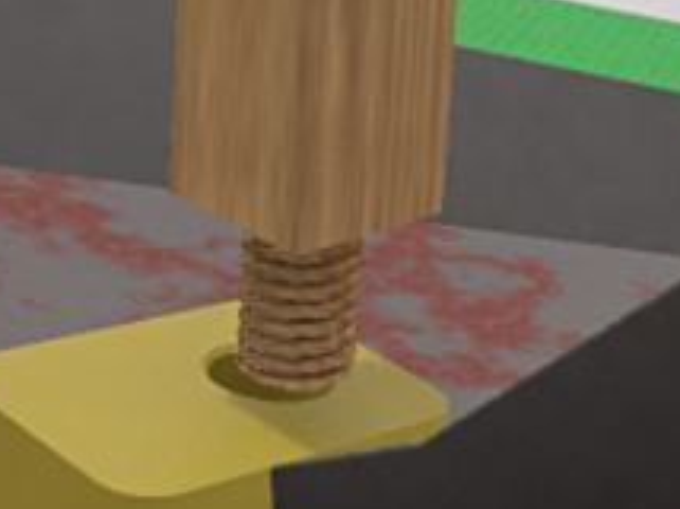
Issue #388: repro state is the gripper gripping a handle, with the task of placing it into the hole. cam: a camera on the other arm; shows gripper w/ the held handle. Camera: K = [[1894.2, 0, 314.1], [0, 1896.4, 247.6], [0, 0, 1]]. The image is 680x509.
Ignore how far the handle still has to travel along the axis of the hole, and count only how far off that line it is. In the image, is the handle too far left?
No
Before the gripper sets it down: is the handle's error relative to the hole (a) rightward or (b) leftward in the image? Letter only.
a
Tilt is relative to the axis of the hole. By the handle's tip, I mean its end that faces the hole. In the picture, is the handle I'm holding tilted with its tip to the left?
No
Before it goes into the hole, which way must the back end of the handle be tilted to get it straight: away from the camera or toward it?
The back end must be tilted 3° away from the camera.
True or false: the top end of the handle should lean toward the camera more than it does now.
False
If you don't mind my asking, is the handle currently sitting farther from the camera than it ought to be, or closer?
closer
